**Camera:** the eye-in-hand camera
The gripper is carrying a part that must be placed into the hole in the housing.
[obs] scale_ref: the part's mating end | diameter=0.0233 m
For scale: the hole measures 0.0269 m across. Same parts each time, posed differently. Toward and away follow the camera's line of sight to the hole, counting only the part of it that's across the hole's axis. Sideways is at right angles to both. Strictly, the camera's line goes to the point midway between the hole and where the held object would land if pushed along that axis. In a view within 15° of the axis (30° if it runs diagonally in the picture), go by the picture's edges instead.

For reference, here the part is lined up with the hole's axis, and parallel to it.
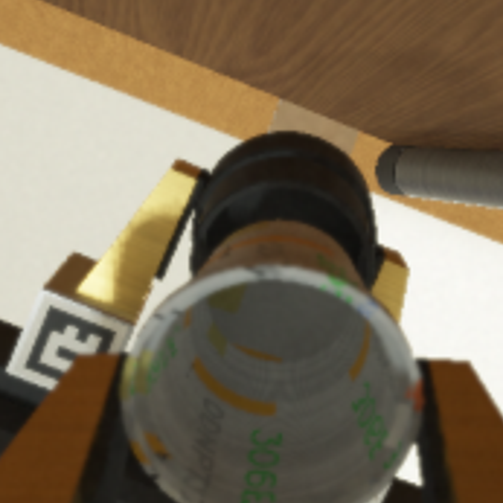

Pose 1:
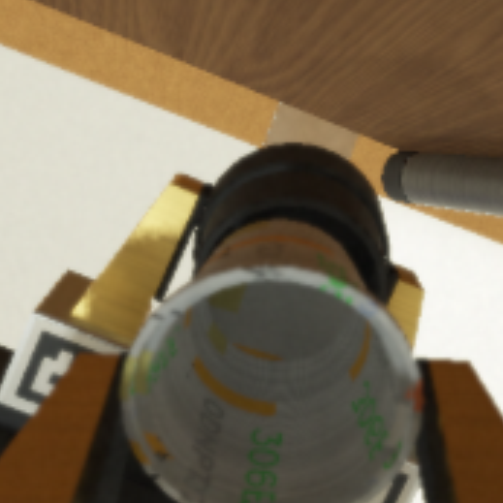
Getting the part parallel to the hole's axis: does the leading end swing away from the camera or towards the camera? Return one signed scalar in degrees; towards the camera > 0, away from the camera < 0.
0
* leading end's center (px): (280, 293)

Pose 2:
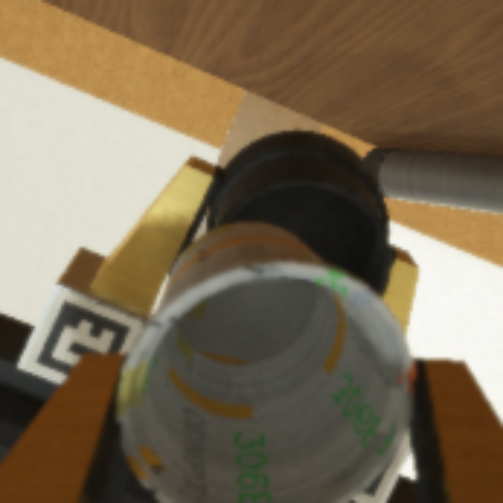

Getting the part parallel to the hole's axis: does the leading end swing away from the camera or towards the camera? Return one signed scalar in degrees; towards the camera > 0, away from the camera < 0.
1
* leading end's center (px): (244, 296)

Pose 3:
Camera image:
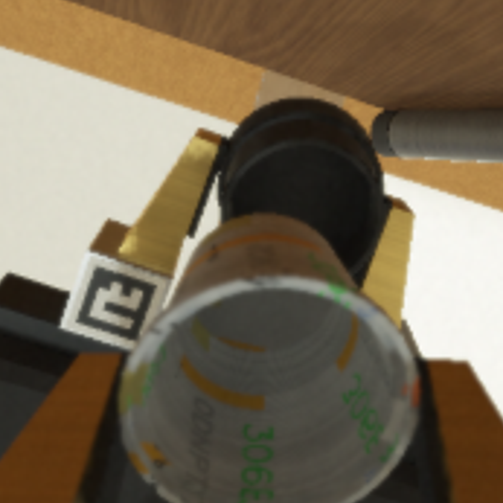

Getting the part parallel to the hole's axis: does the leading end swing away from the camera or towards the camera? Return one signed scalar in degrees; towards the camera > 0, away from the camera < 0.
-3
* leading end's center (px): (262, 285)

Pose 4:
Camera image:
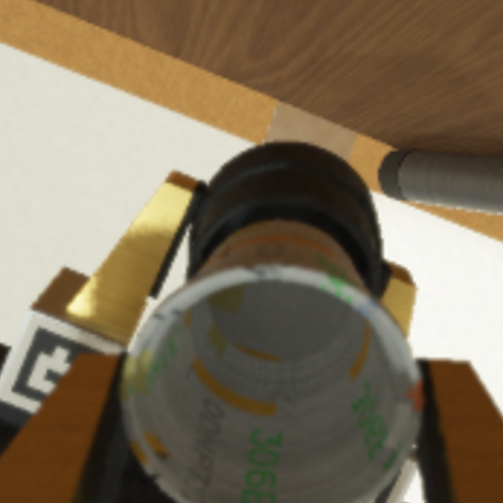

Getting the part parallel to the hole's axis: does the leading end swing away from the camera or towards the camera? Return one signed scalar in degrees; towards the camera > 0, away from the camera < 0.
0
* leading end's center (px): (280, 293)

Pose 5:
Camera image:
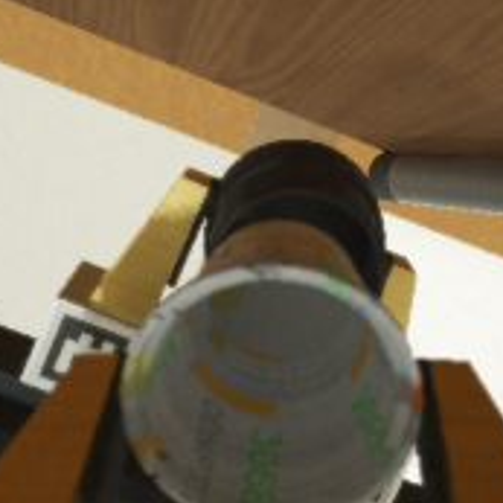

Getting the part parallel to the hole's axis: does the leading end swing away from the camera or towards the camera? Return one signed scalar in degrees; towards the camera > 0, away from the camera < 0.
-1
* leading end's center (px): (280, 293)

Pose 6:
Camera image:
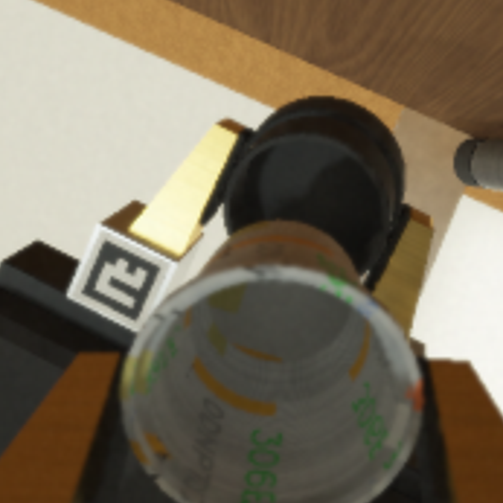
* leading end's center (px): (280, 293)

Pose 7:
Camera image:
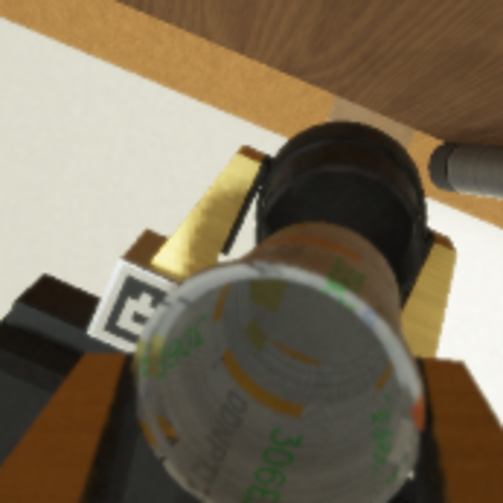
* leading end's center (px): (320, 296)
